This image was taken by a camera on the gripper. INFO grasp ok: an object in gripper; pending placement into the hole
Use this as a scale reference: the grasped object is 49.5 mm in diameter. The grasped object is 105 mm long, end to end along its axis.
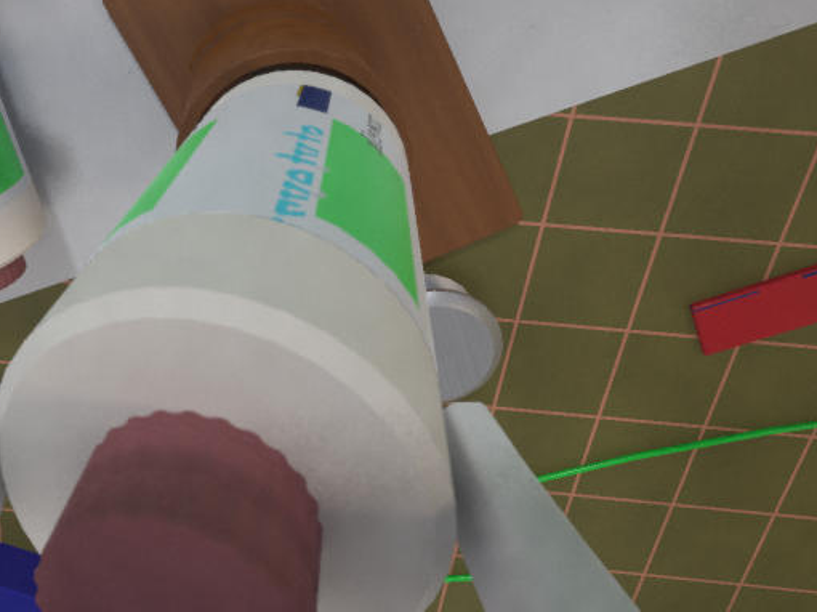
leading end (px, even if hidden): [296, 172]
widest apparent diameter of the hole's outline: 209 px
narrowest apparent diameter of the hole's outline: 191 px
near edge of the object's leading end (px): [277, 78]
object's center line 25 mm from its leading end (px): [282, 219]
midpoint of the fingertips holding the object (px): [218, 446]
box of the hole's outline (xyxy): [189, 63, 397, 254]
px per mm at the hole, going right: 4.0
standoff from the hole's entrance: 11.4 mm
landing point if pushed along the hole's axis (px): [292, 154]
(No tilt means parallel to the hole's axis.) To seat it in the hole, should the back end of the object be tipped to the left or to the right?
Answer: right
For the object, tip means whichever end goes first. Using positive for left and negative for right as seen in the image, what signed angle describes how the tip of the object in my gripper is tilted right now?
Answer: -11°
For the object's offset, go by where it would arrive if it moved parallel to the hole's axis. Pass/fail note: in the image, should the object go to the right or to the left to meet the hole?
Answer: To the left
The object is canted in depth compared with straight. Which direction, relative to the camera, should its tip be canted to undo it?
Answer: Toward the camera
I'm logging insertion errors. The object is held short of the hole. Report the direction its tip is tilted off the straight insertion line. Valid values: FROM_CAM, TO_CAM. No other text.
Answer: FROM_CAM
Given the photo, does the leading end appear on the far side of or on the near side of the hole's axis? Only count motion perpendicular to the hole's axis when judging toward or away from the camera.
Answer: near side
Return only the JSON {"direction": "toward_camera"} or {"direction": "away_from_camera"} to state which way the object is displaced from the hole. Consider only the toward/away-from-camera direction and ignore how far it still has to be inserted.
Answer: {"direction": "toward_camera"}
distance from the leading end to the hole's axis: 2.6 mm
